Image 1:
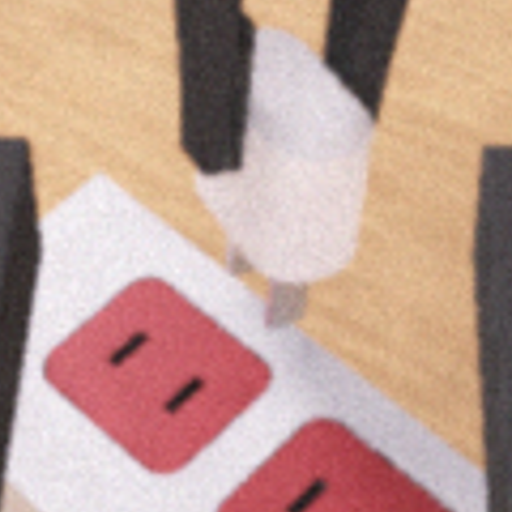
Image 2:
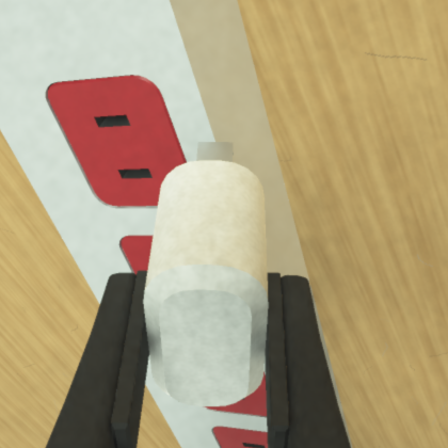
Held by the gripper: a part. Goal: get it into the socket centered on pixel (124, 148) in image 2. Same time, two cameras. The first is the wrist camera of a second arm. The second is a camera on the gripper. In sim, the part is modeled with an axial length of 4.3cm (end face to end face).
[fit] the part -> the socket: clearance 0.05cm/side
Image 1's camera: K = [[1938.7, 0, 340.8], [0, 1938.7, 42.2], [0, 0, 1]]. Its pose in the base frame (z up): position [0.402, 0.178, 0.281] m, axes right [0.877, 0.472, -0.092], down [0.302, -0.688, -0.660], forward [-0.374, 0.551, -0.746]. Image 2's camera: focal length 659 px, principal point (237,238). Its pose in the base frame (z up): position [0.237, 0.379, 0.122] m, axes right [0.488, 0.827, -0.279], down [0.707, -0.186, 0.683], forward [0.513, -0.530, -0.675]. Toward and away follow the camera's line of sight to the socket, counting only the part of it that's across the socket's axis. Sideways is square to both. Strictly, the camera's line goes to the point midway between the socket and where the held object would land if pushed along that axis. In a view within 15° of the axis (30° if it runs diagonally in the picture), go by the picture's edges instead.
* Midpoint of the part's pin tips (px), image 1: (263,297)
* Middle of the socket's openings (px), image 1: (156,371)
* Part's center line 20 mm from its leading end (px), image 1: (275,201)
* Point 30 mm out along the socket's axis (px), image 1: (121,259)
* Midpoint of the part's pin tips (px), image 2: (215,172)
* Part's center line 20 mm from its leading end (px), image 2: (212,243)
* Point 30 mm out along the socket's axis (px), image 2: (52,254)
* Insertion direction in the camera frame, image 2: [0.28, -0.68, 0.68]
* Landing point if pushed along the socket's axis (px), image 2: (220,163)
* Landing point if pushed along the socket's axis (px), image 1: (266,306)
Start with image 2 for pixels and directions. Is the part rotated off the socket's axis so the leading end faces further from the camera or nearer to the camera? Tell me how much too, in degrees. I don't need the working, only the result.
11° further
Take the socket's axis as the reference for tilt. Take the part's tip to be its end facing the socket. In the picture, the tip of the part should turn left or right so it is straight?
right
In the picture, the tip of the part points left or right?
left
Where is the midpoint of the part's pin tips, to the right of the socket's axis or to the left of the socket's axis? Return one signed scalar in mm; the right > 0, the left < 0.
+17.5
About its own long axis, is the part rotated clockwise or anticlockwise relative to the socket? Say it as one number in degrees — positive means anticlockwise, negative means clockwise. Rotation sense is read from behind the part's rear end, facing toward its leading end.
-15
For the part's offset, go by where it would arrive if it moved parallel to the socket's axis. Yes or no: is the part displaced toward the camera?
Yes
